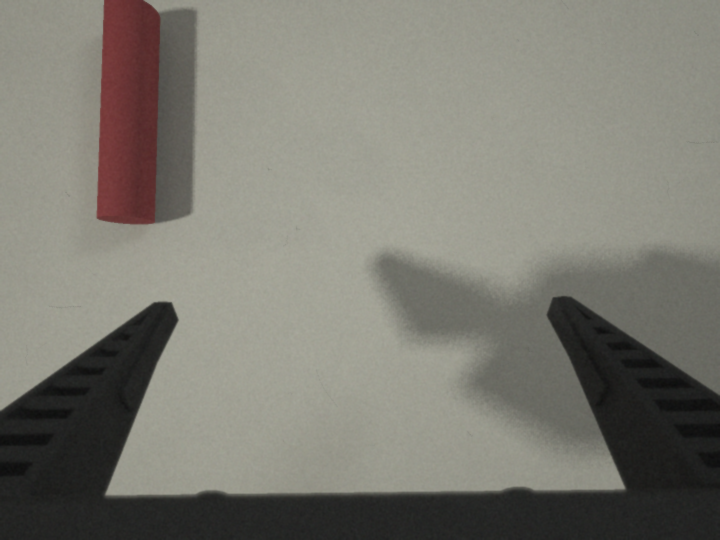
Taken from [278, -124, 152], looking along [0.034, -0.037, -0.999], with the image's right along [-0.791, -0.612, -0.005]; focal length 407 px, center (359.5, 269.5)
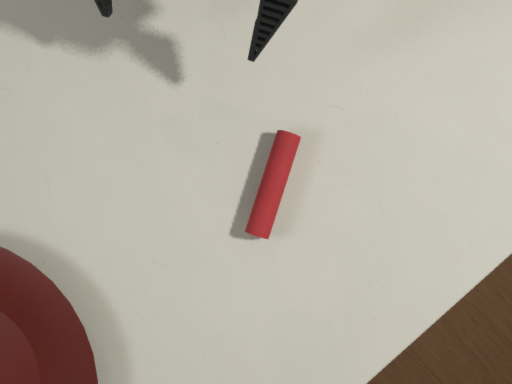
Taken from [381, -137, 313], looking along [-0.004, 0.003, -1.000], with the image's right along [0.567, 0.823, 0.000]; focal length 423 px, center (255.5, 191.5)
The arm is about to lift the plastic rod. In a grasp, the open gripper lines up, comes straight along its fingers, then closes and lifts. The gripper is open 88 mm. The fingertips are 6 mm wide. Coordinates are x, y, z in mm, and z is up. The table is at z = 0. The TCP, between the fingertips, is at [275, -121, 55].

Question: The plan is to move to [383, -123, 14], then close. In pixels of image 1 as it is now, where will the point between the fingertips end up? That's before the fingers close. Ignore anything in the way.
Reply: [121, 107]

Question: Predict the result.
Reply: It's held firmly, and lifts cleanly.

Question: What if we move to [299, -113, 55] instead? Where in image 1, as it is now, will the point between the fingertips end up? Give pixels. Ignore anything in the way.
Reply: [263, 274]

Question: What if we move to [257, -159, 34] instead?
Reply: [491, 237]

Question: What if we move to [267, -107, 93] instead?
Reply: [346, 433]

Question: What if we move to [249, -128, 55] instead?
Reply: [468, 355]
